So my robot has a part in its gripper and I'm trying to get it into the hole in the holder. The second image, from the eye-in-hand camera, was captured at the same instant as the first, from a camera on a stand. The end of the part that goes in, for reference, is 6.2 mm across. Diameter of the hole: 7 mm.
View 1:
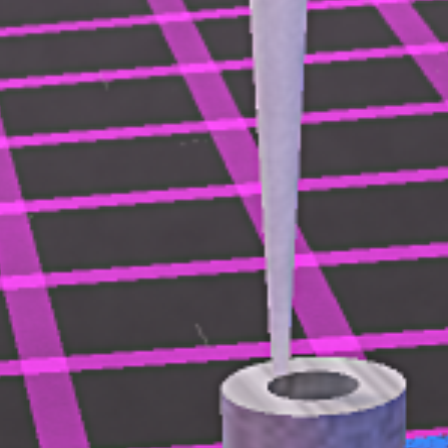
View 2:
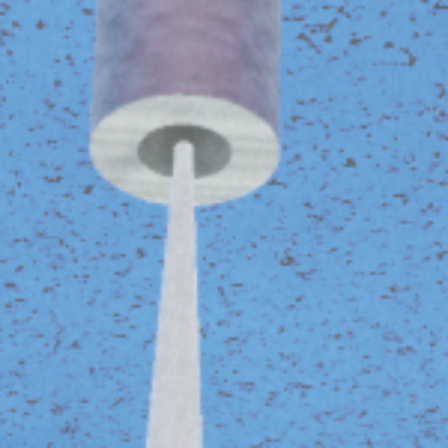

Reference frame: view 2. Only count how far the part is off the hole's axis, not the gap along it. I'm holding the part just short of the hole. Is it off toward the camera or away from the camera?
It's off toward the camera.
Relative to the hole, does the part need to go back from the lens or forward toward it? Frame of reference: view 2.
Back from the lens, 3 mm.
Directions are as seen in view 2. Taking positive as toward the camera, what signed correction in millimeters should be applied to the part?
-3 mm
